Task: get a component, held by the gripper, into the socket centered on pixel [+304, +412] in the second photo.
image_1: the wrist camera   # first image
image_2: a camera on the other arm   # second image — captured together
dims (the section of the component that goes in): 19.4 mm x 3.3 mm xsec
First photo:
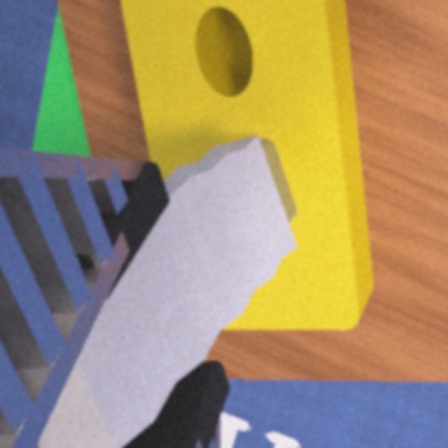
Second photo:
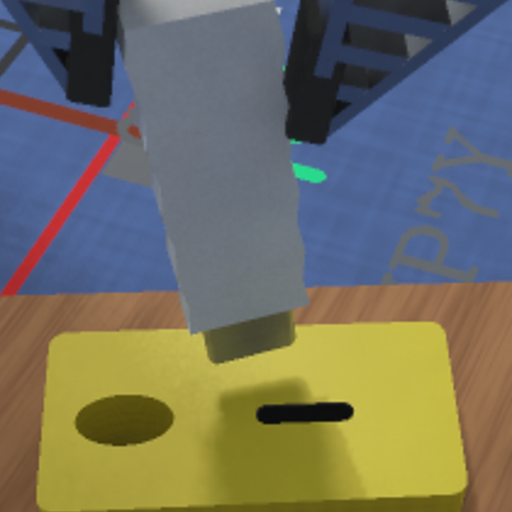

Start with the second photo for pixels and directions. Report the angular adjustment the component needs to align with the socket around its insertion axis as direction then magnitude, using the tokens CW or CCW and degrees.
CW 13

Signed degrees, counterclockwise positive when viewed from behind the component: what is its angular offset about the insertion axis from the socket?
+13

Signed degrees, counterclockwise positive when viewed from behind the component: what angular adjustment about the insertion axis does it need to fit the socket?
-13

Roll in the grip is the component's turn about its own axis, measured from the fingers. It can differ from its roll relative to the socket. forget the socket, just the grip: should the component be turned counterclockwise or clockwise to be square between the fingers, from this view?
clockwise

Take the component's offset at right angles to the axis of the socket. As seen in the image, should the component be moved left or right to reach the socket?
Right

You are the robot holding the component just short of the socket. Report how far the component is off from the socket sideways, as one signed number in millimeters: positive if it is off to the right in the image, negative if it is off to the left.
-11 mm

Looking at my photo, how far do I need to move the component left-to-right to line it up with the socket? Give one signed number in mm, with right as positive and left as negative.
+11 mm

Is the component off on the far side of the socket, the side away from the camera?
Yes

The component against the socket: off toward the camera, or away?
away

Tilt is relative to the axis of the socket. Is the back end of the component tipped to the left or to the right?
left
